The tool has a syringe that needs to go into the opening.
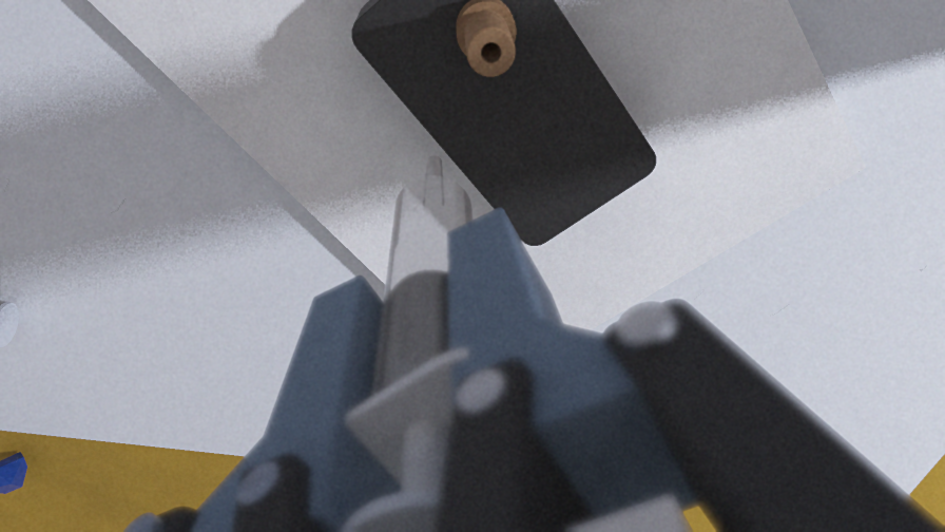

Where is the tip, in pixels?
[434, 162]
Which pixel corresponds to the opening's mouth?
[491, 52]
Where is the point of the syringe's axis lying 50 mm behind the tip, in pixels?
[431, 307]
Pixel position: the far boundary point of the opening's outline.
[491, 63]
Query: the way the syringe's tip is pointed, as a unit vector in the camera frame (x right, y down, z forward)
[-0.04, -0.54, 0.84]
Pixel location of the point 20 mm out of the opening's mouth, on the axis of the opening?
[497, 78]
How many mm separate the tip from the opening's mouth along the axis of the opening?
30 mm
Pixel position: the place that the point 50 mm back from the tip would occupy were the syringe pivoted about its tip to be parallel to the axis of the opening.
[431, 307]
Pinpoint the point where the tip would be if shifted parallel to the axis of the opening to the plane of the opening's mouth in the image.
[435, 112]
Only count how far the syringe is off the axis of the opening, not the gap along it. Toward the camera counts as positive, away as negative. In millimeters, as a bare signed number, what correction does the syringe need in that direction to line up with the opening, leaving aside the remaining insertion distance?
13
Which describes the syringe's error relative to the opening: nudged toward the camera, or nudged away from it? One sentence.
It's nudged away from the camera.
